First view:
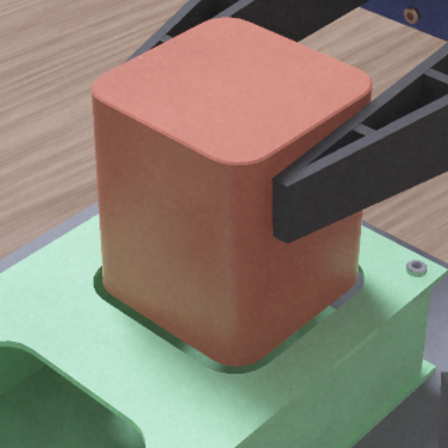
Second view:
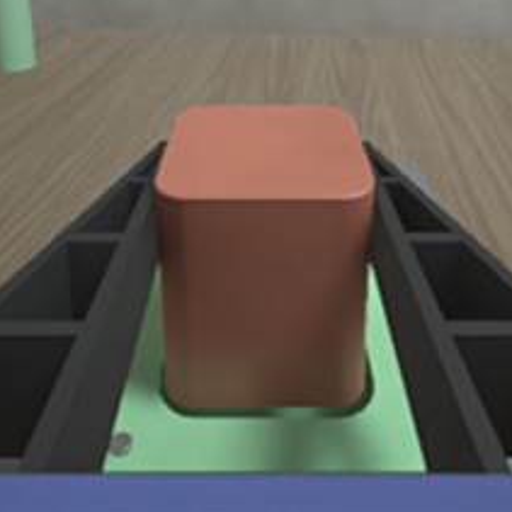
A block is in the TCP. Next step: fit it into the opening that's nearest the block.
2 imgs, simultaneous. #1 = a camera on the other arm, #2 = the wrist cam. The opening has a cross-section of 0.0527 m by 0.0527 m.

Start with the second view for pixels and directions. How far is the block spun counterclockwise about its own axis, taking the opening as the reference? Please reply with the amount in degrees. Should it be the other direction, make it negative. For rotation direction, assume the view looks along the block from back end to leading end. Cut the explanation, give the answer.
0
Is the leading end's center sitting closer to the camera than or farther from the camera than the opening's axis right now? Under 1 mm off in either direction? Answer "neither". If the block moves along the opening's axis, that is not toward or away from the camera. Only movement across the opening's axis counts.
neither
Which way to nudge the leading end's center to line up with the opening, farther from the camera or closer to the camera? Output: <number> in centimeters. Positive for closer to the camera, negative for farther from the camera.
0.00
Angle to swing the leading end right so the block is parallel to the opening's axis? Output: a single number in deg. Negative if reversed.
0
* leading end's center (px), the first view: (230, 278)
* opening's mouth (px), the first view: (228, 277)
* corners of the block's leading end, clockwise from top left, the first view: (89, 281), (223, 194), (370, 274), (238, 378)
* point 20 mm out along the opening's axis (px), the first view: (229, 211)
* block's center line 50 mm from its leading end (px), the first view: (231, 103)
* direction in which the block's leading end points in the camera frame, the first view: [0.01, 0.84, 0.54]
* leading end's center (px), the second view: (264, 330)
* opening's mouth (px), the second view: (266, 331)
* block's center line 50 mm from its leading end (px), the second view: (264, 163)
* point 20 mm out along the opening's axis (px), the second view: (266, 267)
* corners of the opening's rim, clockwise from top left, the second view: (182, 267), (350, 267), (382, 418), (151, 418)
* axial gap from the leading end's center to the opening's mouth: 0.02 cm
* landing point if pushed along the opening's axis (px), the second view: (264, 331)
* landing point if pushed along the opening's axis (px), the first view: (230, 278)
